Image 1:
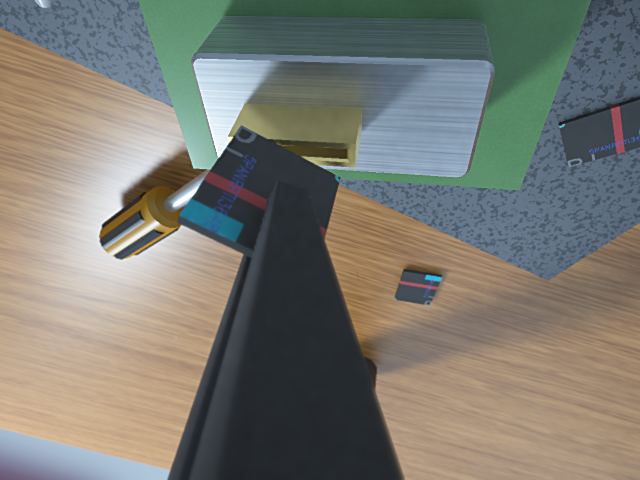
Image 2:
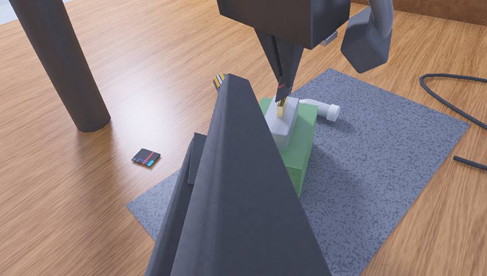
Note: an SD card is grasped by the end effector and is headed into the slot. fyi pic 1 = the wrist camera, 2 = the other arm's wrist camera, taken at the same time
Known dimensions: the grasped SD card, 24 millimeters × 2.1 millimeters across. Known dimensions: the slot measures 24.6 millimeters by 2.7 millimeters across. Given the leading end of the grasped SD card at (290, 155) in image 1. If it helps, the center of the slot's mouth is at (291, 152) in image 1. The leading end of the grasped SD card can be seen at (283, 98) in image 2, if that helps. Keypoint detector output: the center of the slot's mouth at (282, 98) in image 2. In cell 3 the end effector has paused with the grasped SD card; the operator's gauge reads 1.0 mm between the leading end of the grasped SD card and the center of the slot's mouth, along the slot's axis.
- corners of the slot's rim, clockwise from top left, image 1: (236, 143), (347, 150), (347, 160), (238, 153)
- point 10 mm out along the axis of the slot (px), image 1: (281, 181)
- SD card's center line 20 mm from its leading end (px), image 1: (266, 208)
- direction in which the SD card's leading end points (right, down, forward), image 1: [0.17, -0.64, 0.75]
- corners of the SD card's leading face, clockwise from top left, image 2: (274, 101), (289, 93), (290, 94), (276, 102)
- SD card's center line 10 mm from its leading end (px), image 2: (284, 90)
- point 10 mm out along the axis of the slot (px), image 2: (283, 91)
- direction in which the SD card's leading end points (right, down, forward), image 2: [-0.08, 0.70, 0.71]
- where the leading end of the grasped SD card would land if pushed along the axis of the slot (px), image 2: (282, 98)
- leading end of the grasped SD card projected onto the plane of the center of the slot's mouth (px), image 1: (291, 152)

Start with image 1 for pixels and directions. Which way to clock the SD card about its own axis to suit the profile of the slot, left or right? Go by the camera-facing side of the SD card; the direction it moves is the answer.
left

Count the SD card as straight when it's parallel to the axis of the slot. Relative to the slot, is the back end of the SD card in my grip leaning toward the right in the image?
No

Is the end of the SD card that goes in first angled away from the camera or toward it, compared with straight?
away

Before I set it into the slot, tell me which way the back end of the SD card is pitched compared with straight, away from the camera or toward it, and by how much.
Toward the camera by 7°
